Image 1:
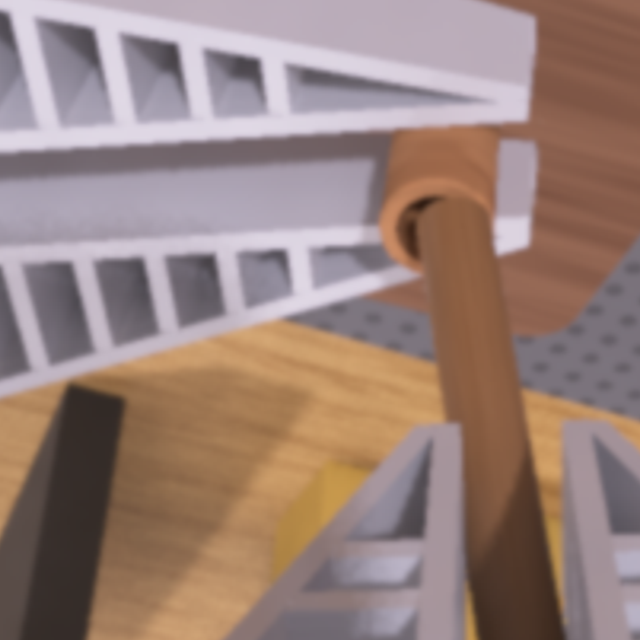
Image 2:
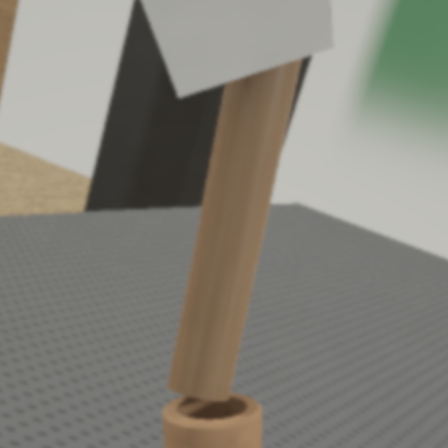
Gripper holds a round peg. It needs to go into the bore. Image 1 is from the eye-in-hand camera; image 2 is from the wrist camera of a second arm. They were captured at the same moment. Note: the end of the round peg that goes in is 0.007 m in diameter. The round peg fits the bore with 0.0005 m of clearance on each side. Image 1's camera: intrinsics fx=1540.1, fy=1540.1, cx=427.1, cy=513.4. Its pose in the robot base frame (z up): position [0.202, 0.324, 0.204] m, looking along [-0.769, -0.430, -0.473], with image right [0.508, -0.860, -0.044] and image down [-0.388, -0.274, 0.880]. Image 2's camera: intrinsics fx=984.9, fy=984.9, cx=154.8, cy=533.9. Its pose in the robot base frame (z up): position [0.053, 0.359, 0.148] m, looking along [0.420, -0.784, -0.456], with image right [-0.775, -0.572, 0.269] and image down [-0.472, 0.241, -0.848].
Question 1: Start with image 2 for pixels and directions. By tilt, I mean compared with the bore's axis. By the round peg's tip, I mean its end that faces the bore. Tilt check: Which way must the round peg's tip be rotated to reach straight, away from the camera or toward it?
The tip must be rotated 9° away from the camera.
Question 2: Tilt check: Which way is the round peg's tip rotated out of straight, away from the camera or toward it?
The tip is rotated 9° toward the camera.
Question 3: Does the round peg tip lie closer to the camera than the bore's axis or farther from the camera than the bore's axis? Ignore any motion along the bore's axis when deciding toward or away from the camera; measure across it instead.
farther
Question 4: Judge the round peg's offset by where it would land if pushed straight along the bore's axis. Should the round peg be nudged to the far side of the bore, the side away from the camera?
No
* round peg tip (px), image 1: (453, 224)
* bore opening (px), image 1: (436, 231)
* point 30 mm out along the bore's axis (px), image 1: (416, 435)
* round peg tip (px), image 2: (197, 392)
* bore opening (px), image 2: (211, 407)
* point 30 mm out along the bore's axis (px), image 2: (203, 112)
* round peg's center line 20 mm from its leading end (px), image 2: (235, 206)
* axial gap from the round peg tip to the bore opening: 1.1 mm
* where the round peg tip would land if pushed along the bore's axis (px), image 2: (198, 402)
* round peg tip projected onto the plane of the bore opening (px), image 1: (454, 217)
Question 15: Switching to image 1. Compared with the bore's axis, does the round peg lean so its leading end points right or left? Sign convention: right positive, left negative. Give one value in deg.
-10
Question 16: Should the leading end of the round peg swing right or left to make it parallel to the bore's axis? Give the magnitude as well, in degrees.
10° right
